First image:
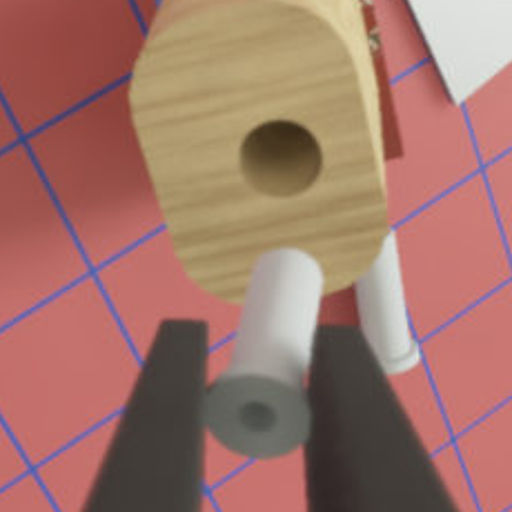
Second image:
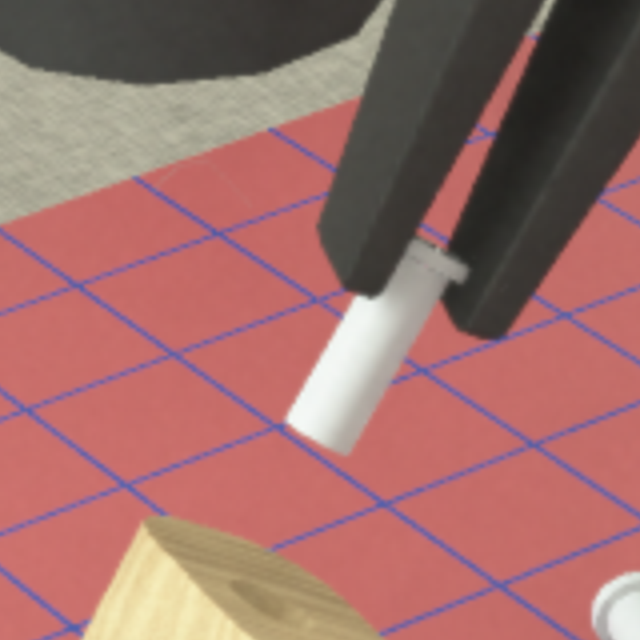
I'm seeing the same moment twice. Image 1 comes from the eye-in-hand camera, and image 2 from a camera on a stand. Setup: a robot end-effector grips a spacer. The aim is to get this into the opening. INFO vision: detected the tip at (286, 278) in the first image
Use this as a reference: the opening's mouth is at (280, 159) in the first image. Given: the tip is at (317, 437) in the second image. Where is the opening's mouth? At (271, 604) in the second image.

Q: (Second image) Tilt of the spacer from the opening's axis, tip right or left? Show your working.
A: Tip at (317, 437)
20 mm back along its center line: (403, 287)
If it were straight, that would be at (396, 287)
The difference has a component of 6.2 px right
At about 8.82 px/mm, that's 6.2 / 8.82 = 0.7 mm
Its back end leans asin(0.7 / 20) = 2° that way, so its tip points left
Answer: left
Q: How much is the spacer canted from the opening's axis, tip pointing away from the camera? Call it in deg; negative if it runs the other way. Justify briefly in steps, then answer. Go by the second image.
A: If it were straight, the spacer would be seen about 77° from end-on
It's seen about 84° from end-on
Its back end leans 84 - 77 = 7° farther from the camera, so its tip points closer to the camera
Answer: -7
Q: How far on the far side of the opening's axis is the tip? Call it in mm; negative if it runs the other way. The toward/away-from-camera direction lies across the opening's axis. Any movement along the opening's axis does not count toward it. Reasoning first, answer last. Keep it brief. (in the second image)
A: The second image: tip at (317, 437), opening at (271, 604)
The first image: tip at (286, 278), opening at (280, 159)
Let g be the gap along the axis, d the offset away from the second image's camera, and s the offset to the right in the second image
s ≈ -4.3 mm
In the second image it looks 19.4 mm out along the axis: 0.97 g + 0.26 d = 19.4
In the first image it looks 13.6 mm out along the axis: 0.38 g + 0.87 d - 0.32 s = 13.6
Solving: g = 18.4 mm, d = 6.0 mm
Answer: +6.0
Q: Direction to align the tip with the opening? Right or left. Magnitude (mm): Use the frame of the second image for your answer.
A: 4.3 mm right
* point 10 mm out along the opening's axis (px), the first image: (277, 191)
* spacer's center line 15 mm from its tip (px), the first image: (270, 354)
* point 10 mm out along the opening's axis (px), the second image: (311, 529)
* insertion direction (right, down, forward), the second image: [-0.43, 0.88, 0.20]
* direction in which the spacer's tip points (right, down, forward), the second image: [-0.49, 0.87, 0.09]
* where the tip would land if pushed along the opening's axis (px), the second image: (244, 574)
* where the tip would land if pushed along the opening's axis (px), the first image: (291, 212)
